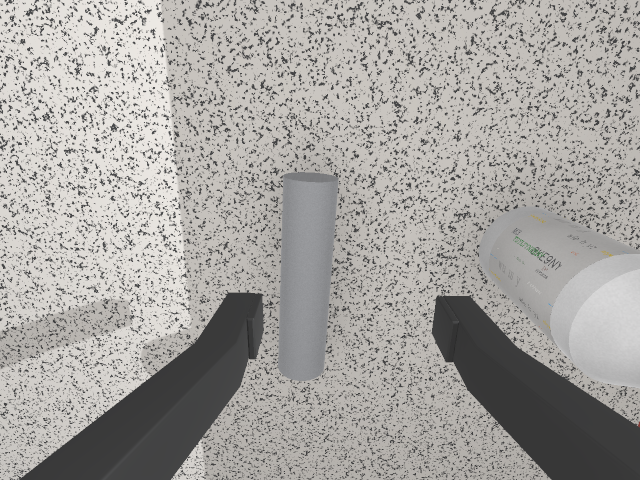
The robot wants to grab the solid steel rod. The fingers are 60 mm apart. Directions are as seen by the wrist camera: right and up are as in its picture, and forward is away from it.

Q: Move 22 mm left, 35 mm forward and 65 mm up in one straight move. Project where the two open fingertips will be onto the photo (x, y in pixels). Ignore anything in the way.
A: (225, 151) and (360, 153)

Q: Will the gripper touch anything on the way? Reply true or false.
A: false

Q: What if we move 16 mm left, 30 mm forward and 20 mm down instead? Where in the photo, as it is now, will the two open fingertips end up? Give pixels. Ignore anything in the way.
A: (237, 344) and (375, 346)

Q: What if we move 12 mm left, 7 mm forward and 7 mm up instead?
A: (233, 288) and (394, 290)
